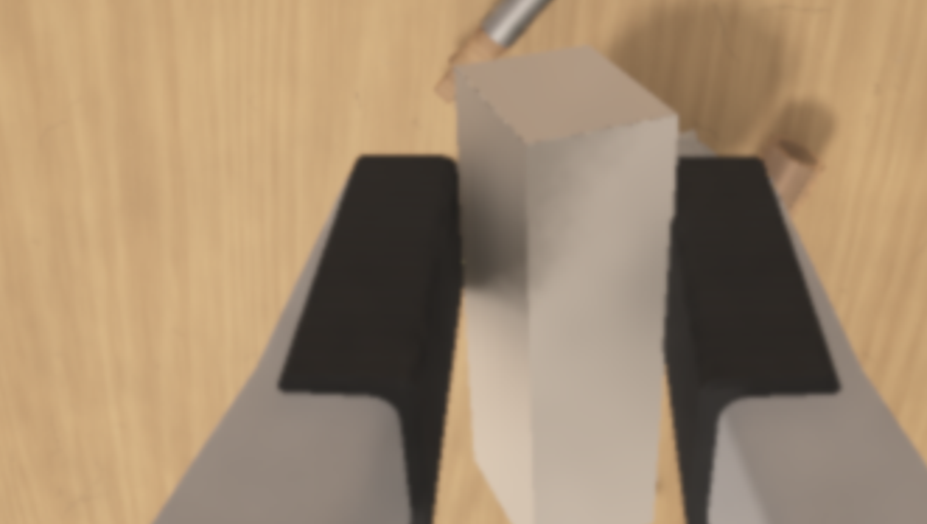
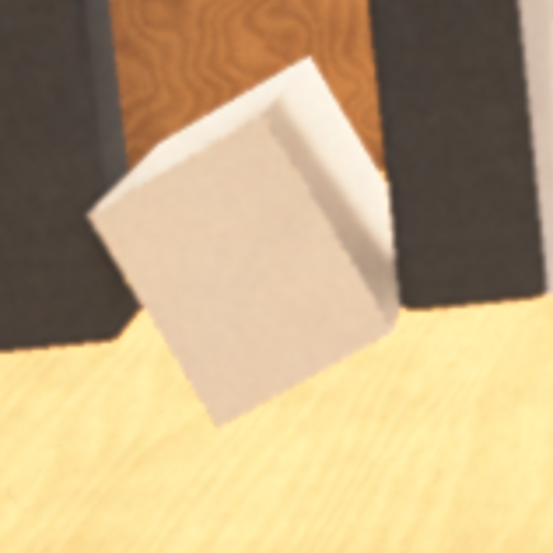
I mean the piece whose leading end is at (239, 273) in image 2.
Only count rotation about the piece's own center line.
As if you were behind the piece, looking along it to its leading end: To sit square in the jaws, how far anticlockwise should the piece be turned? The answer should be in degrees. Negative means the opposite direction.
+24
